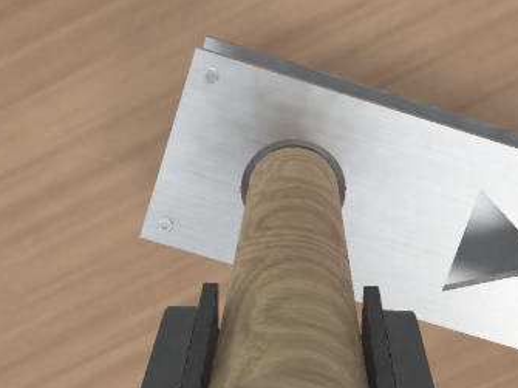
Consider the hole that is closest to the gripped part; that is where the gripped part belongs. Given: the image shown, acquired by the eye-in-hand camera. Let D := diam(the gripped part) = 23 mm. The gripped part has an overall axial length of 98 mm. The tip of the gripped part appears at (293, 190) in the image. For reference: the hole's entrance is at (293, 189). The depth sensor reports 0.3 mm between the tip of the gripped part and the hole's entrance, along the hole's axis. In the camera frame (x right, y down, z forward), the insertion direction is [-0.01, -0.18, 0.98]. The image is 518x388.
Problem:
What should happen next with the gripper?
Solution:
It's lined up and straight, so slide it straight in.
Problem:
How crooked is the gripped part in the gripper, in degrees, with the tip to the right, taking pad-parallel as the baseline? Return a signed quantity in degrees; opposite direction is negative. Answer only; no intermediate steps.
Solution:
0
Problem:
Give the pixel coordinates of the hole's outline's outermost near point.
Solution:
(294, 146)
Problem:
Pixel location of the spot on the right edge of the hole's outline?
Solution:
(338, 190)
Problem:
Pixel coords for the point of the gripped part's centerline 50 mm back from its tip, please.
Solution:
(291, 279)
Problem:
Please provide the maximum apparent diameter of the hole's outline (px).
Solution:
90 px
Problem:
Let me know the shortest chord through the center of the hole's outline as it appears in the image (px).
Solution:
85 px
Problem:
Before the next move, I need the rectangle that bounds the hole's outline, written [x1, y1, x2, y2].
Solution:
[248, 146, 338, 232]
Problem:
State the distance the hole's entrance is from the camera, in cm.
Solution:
19.3 cm
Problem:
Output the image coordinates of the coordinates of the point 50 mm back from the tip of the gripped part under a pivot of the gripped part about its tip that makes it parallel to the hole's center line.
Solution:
(291, 279)
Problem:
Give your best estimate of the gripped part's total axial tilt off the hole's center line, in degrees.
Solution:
0°
